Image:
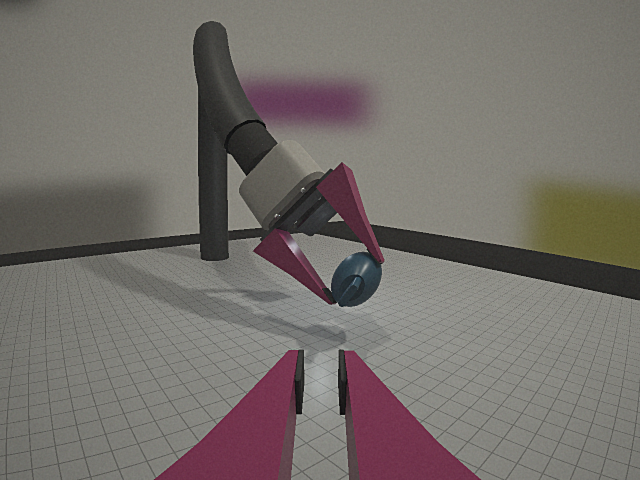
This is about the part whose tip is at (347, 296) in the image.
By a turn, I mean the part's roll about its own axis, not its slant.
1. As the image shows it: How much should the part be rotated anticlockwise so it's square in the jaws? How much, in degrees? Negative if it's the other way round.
-11
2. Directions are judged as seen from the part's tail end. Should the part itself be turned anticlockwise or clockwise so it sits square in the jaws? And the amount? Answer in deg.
Anticlockwise, 11 degrees
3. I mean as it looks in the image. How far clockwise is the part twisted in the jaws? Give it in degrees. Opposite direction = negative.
-11
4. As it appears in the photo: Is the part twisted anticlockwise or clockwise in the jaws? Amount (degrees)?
Anticlockwise, 11 degrees
